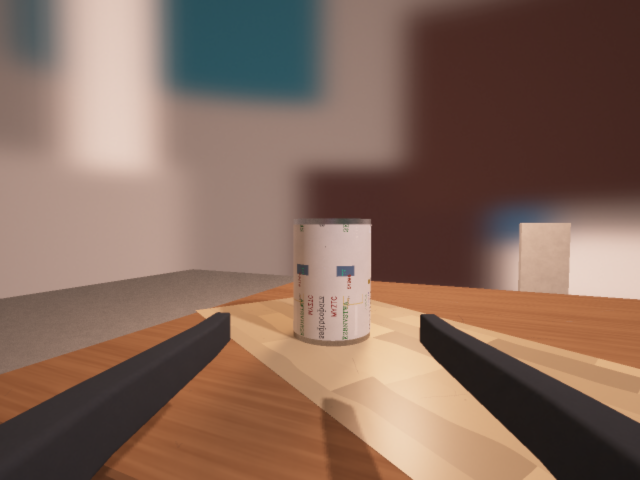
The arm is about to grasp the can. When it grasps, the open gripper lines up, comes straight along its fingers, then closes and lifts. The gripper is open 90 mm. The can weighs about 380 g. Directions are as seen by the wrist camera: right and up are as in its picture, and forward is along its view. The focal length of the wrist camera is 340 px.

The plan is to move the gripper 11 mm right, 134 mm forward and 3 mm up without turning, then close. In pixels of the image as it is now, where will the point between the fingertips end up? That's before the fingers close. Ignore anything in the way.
[334, 284]

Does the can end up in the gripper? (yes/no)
no

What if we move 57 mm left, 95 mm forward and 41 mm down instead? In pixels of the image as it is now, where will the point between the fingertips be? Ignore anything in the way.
[247, 350]

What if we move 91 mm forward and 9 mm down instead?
[323, 308]
